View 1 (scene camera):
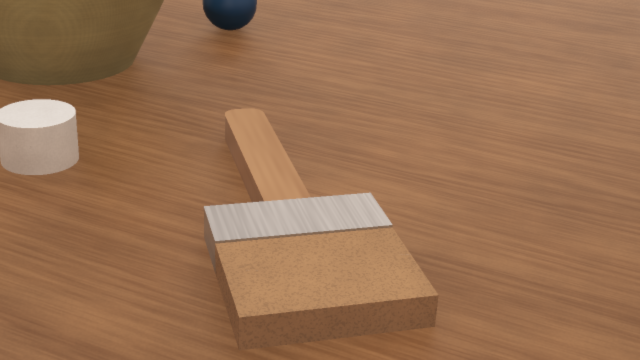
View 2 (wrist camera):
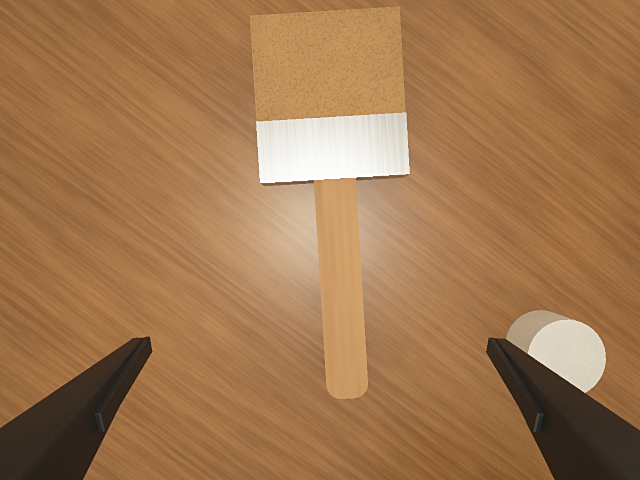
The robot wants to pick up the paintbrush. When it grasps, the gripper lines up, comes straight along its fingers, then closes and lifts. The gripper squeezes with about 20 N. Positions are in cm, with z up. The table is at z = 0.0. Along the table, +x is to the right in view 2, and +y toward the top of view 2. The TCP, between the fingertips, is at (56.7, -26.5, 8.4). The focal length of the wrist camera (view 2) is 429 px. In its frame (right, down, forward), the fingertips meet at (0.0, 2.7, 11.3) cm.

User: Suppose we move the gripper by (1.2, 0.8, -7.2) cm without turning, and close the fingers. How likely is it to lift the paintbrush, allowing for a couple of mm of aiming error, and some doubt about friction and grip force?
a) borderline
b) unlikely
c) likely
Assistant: a
